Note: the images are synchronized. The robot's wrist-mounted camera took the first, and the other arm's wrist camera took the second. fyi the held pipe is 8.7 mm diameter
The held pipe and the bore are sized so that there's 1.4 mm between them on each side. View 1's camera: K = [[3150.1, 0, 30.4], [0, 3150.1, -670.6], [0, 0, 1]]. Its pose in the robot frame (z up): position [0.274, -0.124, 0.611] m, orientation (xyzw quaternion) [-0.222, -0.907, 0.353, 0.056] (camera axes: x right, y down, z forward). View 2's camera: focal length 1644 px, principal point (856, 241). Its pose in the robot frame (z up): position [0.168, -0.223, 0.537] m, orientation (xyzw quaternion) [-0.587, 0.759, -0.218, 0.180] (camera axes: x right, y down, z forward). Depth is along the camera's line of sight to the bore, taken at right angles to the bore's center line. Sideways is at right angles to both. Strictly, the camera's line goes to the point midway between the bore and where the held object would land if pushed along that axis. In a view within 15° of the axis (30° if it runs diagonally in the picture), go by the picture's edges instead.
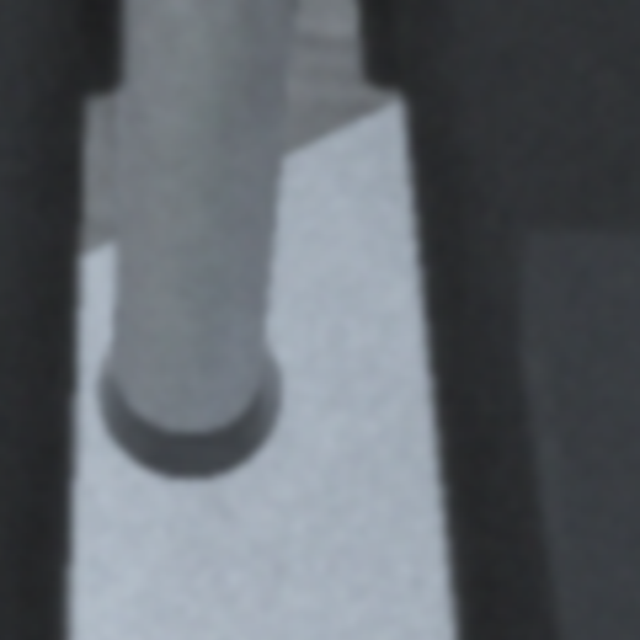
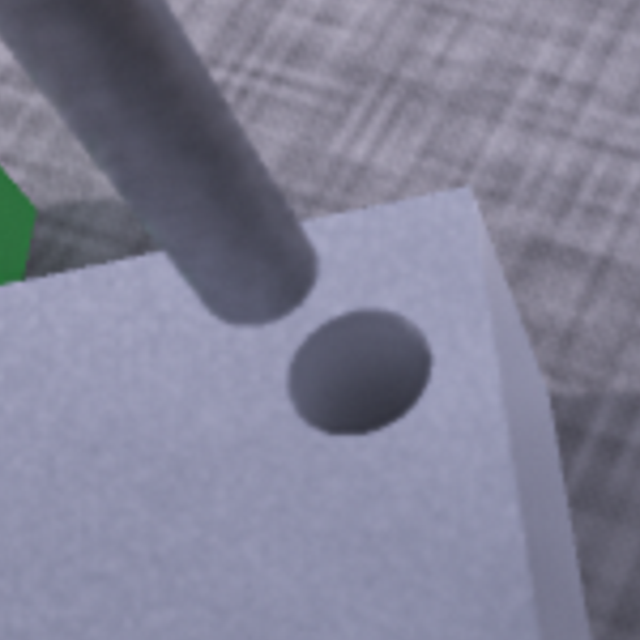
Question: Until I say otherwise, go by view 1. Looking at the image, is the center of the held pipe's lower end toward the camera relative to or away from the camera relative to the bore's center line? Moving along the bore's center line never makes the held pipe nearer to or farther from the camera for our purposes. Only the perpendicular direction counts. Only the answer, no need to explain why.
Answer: Toward
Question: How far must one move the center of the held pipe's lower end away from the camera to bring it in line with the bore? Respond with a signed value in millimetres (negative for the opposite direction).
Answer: +4.0
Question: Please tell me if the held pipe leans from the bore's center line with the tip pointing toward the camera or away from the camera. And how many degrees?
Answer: Toward, 1°
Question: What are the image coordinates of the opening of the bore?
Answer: (189, 389)
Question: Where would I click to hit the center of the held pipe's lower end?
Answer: (187, 359)
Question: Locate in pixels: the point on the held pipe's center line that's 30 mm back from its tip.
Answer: (202, 103)
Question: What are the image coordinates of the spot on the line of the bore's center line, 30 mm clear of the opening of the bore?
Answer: (179, 161)
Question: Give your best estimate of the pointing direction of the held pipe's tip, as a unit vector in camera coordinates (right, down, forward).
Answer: [0.01, 0.68, 0.74]
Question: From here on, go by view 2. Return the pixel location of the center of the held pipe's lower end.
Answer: (259, 274)
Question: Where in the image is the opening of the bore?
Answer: (359, 371)
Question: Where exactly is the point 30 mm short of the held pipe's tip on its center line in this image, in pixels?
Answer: (87, 22)
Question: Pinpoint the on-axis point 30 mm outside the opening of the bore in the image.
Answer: (233, 150)
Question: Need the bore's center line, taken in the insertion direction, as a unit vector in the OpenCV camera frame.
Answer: [0.02, 0.54, 0.84]
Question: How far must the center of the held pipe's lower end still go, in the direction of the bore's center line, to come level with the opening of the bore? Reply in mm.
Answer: 13.4 mm
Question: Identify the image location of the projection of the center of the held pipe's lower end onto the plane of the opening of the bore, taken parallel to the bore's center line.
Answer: (313, 362)
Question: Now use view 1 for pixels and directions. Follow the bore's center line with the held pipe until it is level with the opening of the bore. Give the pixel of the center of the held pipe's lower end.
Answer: (191, 452)
